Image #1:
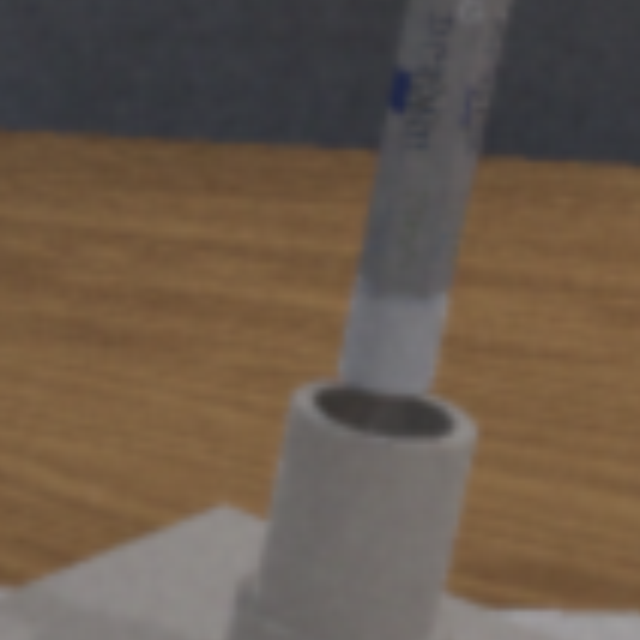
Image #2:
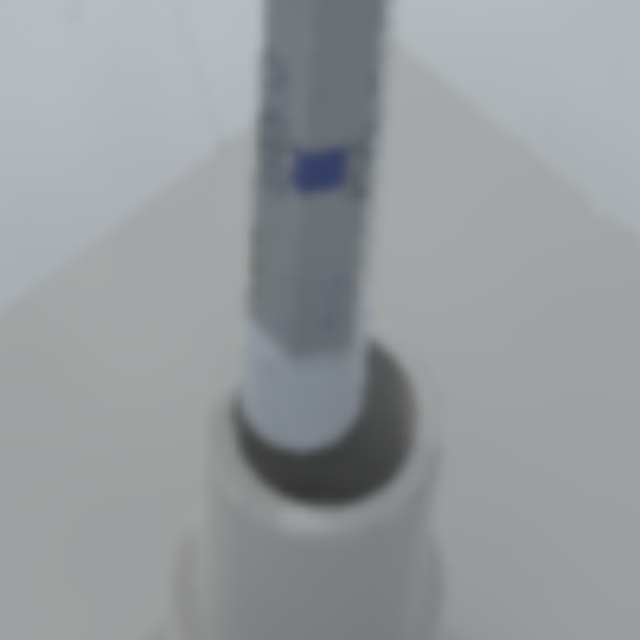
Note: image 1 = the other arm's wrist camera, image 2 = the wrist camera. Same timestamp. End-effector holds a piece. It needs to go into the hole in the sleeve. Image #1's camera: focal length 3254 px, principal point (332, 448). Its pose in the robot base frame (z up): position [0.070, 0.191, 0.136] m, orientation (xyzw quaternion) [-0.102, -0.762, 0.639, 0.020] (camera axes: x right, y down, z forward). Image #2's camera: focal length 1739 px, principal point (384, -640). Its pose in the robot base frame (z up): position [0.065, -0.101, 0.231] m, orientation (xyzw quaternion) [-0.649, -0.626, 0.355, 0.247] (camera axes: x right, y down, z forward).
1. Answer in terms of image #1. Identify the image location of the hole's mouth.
(384, 412)

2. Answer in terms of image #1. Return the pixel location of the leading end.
(382, 387)

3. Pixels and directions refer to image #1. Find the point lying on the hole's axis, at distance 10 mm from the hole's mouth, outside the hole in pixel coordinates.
(403, 321)

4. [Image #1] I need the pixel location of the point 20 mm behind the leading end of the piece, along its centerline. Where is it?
(418, 203)

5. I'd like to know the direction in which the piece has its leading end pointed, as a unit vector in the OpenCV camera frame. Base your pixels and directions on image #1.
[-0.18, 0.92, 0.34]

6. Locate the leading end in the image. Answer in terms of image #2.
(300, 397)

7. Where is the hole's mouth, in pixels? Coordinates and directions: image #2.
(325, 412)

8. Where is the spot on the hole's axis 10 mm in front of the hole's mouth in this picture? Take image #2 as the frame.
(333, 331)

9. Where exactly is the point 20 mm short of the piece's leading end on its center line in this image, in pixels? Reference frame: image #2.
(313, 227)

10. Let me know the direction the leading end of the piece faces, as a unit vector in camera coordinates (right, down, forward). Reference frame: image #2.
[-0.07, 0.90, 0.44]

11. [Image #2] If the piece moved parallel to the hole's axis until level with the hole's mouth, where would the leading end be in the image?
(299, 412)

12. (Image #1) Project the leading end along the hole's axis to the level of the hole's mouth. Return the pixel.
(379, 404)

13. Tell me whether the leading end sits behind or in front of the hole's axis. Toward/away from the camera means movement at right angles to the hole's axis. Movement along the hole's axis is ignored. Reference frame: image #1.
Behind

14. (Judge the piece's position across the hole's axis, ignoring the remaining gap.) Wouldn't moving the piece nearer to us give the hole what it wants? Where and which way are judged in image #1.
Yes
